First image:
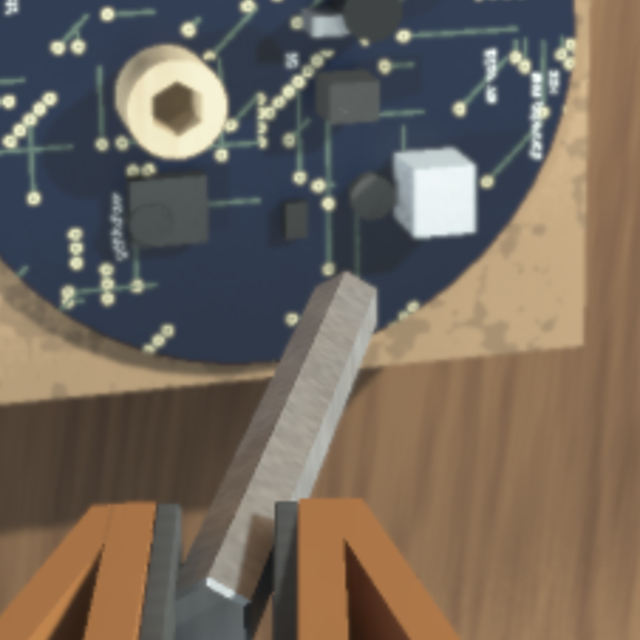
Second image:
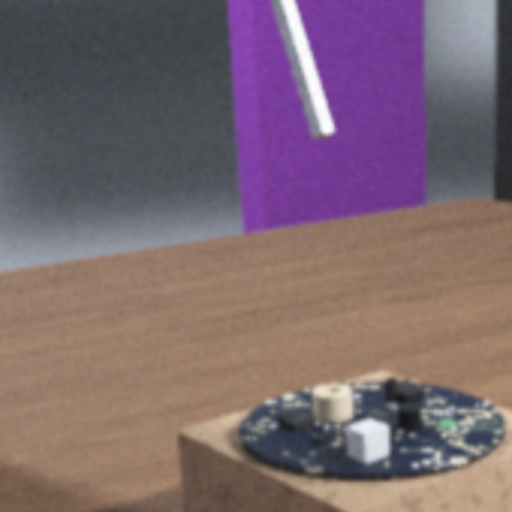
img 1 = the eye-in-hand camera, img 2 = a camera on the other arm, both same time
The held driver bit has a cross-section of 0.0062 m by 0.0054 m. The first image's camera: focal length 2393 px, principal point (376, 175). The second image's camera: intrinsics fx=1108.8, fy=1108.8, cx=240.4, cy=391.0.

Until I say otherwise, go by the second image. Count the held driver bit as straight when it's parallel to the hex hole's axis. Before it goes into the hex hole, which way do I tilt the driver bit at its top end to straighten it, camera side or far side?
Camera side

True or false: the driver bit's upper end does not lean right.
true

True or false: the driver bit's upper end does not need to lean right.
false
